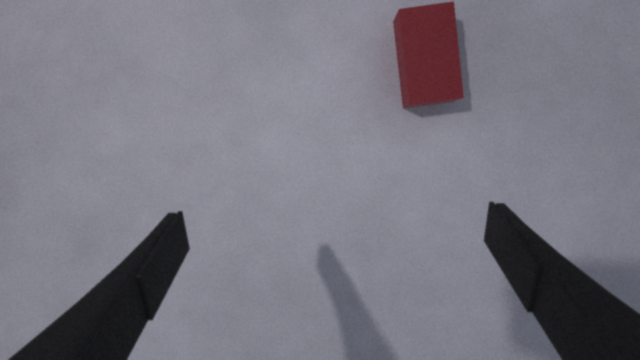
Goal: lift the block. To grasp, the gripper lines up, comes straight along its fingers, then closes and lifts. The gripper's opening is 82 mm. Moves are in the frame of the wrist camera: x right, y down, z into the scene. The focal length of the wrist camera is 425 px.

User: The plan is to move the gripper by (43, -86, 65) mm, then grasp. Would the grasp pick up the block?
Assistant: Yes.
